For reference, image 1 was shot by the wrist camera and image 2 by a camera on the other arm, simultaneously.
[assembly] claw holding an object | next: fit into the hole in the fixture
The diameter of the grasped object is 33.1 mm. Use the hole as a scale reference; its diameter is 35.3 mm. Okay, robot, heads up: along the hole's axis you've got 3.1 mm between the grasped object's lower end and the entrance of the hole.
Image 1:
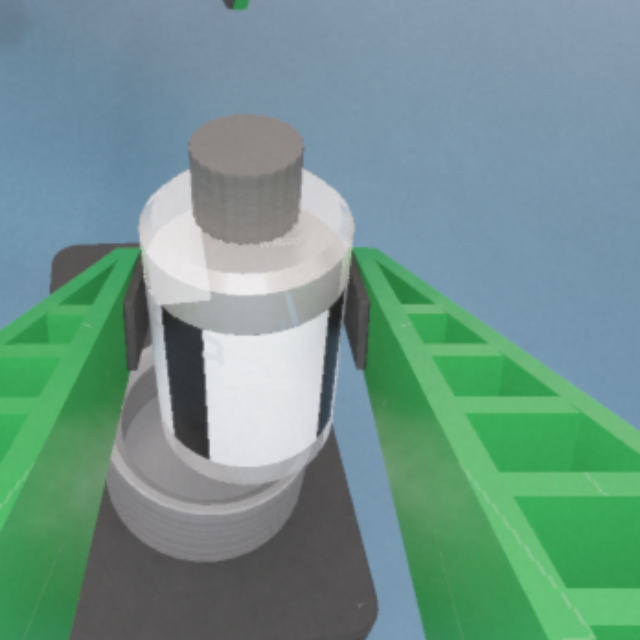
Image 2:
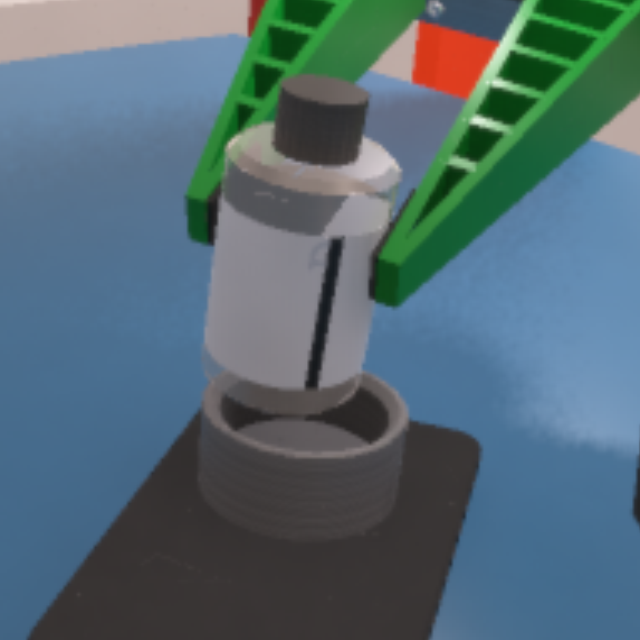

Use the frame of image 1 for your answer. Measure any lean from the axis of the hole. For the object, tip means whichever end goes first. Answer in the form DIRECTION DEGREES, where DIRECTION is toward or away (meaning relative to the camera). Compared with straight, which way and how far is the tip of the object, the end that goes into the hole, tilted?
toward 2.8
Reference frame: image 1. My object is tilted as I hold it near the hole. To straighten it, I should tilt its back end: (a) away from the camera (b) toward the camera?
b
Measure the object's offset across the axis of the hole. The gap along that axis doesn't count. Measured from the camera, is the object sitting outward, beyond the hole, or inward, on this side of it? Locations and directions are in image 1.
Inward
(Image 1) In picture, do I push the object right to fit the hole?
No
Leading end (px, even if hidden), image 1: [246, 414]
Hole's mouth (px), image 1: [209, 412]
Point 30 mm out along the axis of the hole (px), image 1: [218, 313]
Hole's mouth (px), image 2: [305, 402]
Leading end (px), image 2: [279, 375]
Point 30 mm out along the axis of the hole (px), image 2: [319, 266]
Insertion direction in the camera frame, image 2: [-0.08, 0.87, 0.48]
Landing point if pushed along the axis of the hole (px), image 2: [278, 388]
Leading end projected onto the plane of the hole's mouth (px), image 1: [245, 423]
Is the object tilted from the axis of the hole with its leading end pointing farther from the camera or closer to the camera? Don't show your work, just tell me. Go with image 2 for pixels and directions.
Farther
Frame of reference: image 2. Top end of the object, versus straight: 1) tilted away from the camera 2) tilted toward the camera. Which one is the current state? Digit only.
2
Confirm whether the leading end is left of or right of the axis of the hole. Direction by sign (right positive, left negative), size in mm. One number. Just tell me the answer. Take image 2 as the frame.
-5.9
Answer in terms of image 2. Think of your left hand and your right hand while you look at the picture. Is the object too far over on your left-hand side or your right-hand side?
It's too far over on the left-hand side.
